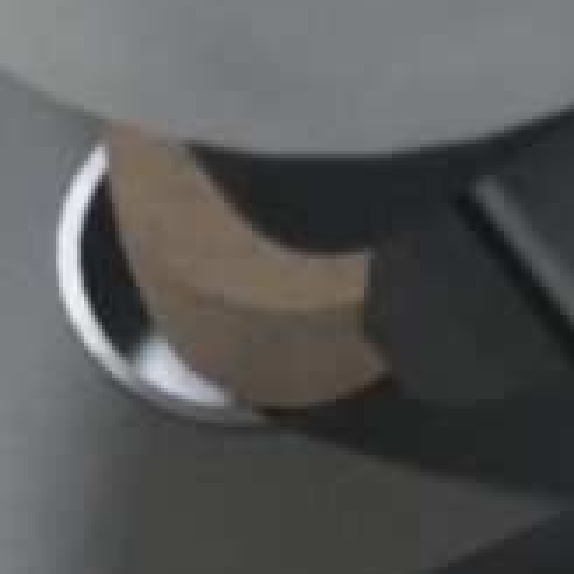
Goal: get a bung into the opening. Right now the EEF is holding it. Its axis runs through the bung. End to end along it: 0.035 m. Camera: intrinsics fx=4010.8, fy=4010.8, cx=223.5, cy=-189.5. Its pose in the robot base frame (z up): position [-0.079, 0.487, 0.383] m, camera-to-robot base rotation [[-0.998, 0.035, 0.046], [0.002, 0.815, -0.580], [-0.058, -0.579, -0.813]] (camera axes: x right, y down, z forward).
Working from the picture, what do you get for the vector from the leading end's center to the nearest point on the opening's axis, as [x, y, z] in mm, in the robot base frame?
[4.2, -3.9, 0.9]
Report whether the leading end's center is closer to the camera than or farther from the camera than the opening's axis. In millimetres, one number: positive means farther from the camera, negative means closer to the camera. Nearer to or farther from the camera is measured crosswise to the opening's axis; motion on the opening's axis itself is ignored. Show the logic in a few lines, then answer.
Leading end at [286, 268], opening at [239, 250]
Gap along the axis ≈ 5.9 mm
Pushed straight in, it lands at [284, 290]
Its miss has a component of 36.7 px closer to the camera
Scale that way ≈ 10.02 px/mm
Offset = 36.7 / 10.02 = 3.7 mm
Final answer: -3.7
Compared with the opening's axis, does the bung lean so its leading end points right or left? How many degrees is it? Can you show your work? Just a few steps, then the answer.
Leading end at [286, 268]
10 mm back along its center line: [288, 231]
If it were straight, that would be at [289, 230]
The difference has a component of 1.1 px left
At about 11.05 px/mm, that's 1.1 / 11.05 = 0.1 mm
Its tail end leans asin(0.1 / 10) = 1° that way, so its leading end points right
Final answer: 1° right
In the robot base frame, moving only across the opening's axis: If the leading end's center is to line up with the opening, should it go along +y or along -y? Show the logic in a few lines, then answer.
Move right ≈ -4.5 mm, along [-1.00, 0.06, -0.08]
Move farther from the camera ≈ 3.7 mm, along [-0.07, -0.99, 0.15]
y: -4.5 × 0.06 + 3.7 × -0.99 = -3.9 mm
Final answer: -y
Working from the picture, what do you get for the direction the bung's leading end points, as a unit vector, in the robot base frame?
[0.06, -0.16, -0.98]
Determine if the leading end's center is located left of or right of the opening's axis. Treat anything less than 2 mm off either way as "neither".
right
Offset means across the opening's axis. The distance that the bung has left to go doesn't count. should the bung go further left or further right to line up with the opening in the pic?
further left
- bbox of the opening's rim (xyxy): [76, 100, 401, 406]
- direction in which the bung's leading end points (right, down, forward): [0.00, 0.44, 0.90]
